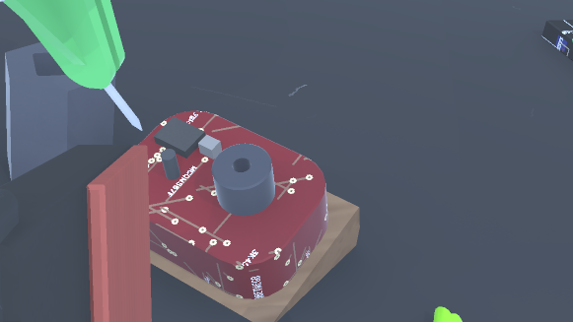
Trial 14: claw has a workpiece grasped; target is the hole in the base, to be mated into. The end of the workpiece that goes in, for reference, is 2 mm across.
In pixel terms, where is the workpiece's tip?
[141, 130]
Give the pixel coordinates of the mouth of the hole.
[241, 165]
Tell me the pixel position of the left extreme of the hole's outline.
[232, 167]
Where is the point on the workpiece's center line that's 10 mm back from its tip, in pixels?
[119, 102]
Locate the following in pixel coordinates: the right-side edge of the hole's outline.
[250, 162]
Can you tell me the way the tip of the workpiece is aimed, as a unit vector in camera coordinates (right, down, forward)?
[0.37, 0.69, 0.62]
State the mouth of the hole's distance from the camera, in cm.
20.5 cm
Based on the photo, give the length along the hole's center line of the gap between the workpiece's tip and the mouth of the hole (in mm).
5.0
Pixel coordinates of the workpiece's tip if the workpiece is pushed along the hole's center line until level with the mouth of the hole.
[145, 144]
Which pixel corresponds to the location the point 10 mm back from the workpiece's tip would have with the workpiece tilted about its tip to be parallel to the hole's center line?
[133, 101]
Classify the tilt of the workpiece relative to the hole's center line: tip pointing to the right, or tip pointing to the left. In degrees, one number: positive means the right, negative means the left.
18
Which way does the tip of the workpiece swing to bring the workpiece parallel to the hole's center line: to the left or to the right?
left
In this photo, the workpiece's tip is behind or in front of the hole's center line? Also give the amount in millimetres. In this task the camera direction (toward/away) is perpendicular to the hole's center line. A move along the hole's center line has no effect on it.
13.7 mm behind
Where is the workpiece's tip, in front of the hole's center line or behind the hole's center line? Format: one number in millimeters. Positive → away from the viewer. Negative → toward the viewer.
13.7
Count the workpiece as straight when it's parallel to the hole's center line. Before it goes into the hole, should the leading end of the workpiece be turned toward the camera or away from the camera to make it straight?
away
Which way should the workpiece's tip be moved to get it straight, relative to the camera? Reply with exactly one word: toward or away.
away
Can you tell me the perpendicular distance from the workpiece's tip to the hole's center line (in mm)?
24.9
